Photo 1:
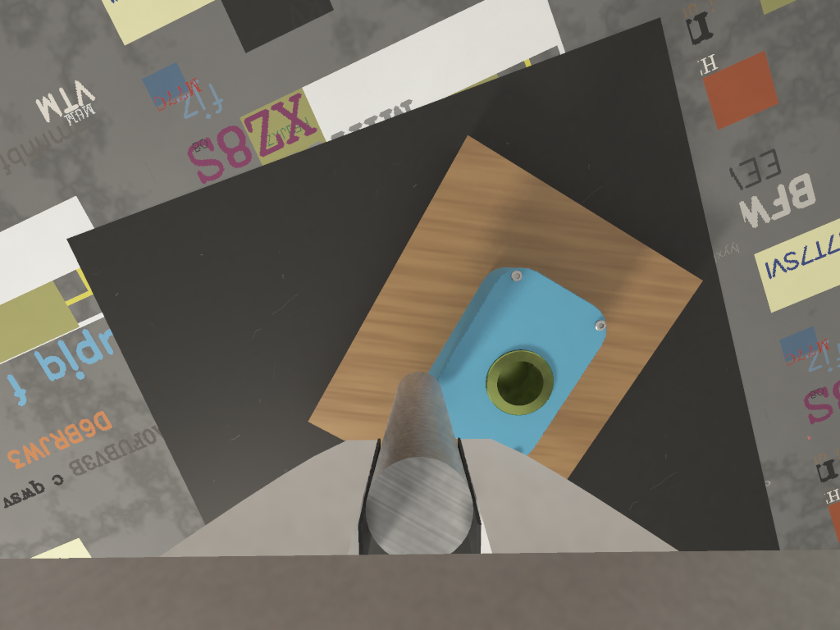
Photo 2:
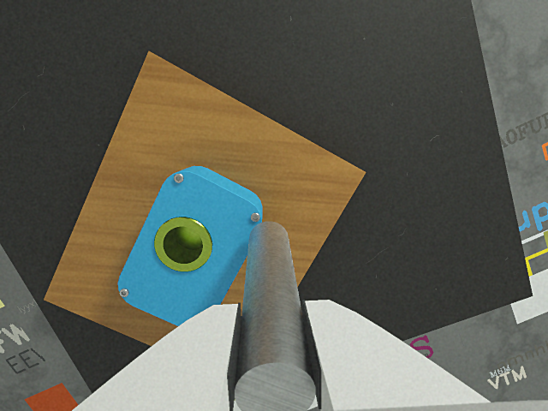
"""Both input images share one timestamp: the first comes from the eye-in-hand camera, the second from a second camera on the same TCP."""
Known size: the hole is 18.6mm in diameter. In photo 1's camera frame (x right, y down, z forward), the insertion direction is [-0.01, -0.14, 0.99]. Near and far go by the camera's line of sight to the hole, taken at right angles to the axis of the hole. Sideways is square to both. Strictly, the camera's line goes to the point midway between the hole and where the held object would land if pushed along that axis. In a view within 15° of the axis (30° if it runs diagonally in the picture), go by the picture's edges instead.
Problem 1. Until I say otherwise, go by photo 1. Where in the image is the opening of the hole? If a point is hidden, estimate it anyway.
[520, 383]

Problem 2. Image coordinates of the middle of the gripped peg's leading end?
[419, 394]

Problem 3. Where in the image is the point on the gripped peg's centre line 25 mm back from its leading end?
[419, 414]

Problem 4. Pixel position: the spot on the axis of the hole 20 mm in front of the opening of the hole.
[537, 403]

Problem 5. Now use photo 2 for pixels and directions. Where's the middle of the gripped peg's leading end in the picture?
[268, 239]

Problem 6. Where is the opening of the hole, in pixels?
[182, 245]

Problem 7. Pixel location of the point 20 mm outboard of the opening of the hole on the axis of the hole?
[170, 262]

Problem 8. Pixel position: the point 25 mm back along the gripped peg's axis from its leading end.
[269, 268]

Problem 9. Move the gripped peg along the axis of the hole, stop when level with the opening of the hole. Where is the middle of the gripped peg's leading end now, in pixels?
[268, 236]

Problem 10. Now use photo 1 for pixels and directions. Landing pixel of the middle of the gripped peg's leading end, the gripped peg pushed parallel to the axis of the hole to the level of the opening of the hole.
[419, 390]

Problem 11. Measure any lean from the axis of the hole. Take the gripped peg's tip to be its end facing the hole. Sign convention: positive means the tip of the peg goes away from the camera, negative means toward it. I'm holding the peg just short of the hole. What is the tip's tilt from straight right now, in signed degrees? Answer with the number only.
7

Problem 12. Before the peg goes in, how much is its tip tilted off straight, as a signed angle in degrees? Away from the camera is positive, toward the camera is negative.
+7°

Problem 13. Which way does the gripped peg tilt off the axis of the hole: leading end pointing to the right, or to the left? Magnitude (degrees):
left, 3°

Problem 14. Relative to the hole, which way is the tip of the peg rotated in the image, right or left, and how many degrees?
Left, 3 degrees
